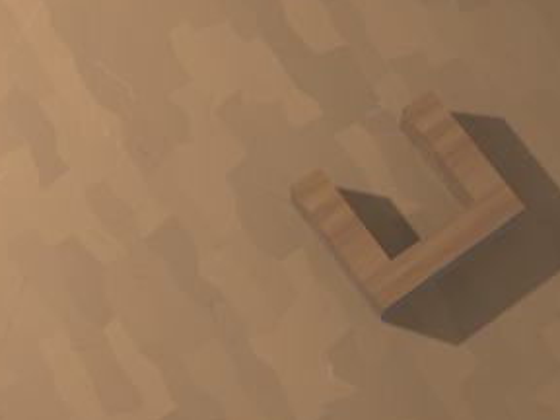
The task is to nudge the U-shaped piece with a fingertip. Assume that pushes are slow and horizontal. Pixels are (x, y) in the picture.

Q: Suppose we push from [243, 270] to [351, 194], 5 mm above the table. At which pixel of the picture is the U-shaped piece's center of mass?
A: [414, 216]

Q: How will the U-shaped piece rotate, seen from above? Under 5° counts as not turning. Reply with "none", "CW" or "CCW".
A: CW
